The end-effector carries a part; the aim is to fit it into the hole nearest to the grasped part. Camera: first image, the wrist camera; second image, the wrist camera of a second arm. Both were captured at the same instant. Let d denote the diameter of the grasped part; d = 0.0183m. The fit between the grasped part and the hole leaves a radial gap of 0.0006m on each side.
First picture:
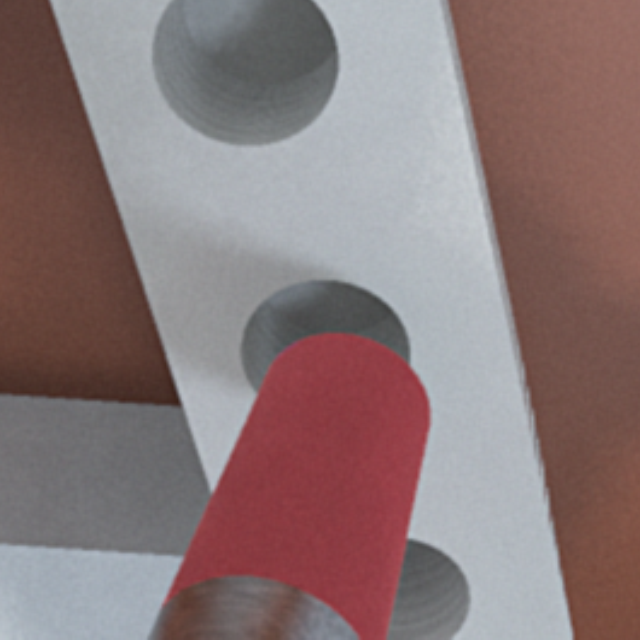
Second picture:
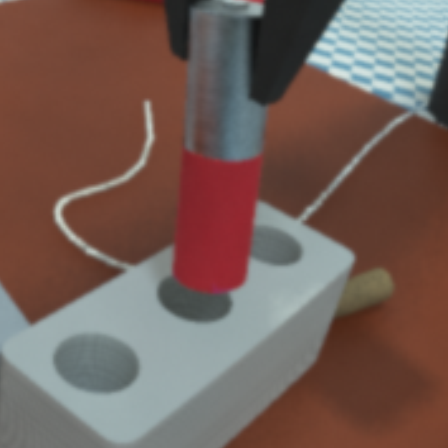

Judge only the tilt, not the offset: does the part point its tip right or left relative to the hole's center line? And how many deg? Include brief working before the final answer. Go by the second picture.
Tip at [209, 274]
50 mm back along its center line: [229, 74]
If it were straight, that would be at [255, 86]
The difference has a component of 28.9 px left
At about 4.65 px/mm, that's 28.9 / 4.65 = 6.2 mm
Its back end leans asin(6.2 / 50) = 7° that way, so its tip points right
Final answer: 7° right

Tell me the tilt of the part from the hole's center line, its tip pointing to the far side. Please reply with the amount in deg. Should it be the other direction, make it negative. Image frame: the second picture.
-6

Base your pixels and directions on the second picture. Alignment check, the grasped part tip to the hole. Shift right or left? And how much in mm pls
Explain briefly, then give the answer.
Tip at [209, 274], hole at [194, 297]
Gap along the axis ≈ 9.2 mm
Pushed straight in, it lands at [201, 303]
Its miss has a component of 8.2 px right
Scale that way ≈ 3.99 px/mm
Offset = 8.2 / 3.99 = 2.1 mm
Final answer: 2.1 mm left

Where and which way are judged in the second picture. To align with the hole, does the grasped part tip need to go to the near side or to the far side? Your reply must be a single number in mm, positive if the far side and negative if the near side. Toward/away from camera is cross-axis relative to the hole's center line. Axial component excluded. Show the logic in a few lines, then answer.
The second picture: tip at [209, 274], hole at [194, 297]
The first picture: tip at [346, 405], hole at [325, 354]
Let g be the gap along the axis, d the offset away from the second picture's camera, and s the offset to the right in the second picture
s ≈ 2.1 mm
In the second picture it looks 6.1 mm out along the axis: 0.79 g + 0.61 d = 6.1
In the first picture it looks 5.0 mm out along the axis: 0.56 g - 0.57 d - 0.6 s = 5.0
Solving: g = 9.2 mm, d = -1.9 mm
Final answer: +1.9

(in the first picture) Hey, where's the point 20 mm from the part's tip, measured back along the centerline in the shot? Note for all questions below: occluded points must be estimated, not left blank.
[301, 543]

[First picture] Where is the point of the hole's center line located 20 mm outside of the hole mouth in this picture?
[312, 473]

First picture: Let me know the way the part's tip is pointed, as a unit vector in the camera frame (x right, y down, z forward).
[0.17, -0.34, 0.93]

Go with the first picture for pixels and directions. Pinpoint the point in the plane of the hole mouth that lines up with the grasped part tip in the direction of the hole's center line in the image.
[350, 355]
